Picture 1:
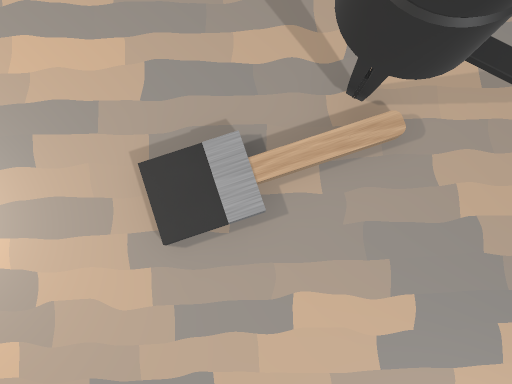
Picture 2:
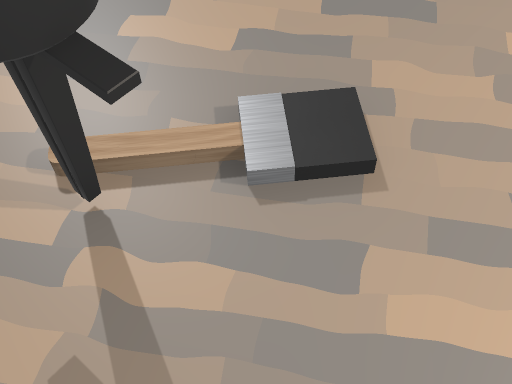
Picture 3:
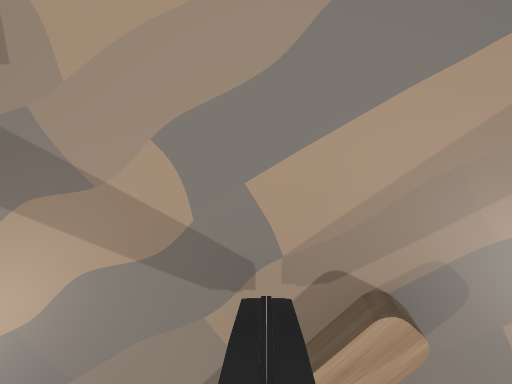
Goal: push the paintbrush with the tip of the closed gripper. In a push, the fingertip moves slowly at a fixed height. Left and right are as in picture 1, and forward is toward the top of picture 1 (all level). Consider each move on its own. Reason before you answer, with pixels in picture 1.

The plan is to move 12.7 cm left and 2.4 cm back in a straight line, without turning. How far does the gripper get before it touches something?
Path of the gripper's tip: (356, 93) to (171, 126)
Height above the table: 0.8 cm to 0.8 cm
Nothing is in the way.
Answer: All the way

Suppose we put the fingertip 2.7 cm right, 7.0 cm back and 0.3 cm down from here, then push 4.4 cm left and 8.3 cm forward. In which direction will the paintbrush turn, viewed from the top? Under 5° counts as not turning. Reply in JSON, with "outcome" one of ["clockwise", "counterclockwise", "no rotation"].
Center of mass: (248, 172)
Path: (397, 194) to (331, 77)
Looking along the push, its line passes 8.3 cm right of the center of mass.
Pushing on the right turns it counterclockwise.
Answer: {"outcome": "counterclockwise"}

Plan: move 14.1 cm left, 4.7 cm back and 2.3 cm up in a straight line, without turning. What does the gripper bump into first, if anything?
Path of the gripper's tip: (356, 93) to (143, 152)
Height above the table: 0.8 cm to 3.1 cm
Nothing is in the way.
Answer: Nothing
